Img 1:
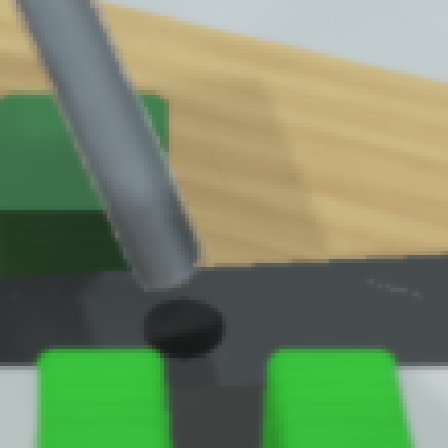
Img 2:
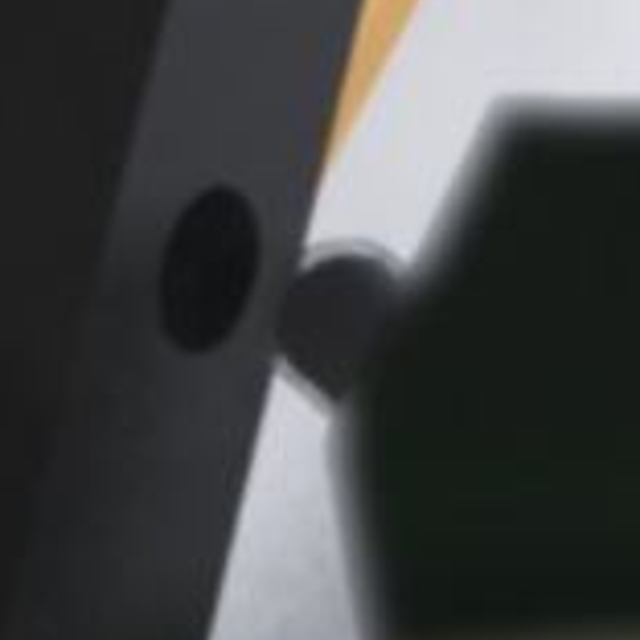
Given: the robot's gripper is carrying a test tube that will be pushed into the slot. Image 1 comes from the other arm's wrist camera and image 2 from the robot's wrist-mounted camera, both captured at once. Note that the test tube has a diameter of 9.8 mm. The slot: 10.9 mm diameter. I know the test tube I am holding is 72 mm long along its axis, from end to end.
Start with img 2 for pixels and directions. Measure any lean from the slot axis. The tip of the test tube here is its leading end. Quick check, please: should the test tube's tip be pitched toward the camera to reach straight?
Yes

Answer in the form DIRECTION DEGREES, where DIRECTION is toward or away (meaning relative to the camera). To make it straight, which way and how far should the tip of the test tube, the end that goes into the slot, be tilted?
toward 26

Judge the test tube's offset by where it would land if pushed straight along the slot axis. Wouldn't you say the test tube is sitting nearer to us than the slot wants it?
Yes

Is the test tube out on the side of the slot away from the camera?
No

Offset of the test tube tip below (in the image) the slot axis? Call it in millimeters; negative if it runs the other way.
1.0

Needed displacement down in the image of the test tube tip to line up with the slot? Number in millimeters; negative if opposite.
-1.0
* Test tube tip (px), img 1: [175, 272]
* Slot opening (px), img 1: [183, 328]
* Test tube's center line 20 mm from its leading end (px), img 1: [113, 134]
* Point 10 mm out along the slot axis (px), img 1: [184, 274]
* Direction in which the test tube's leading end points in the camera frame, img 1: [0.41, 0.83, 0.39]
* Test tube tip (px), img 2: [325, 303]
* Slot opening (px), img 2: [210, 269]
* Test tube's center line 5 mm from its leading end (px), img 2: [365, 338]
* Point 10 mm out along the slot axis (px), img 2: [351, 290]
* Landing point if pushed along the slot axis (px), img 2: [196, 283]
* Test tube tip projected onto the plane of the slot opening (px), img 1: [174, 322]
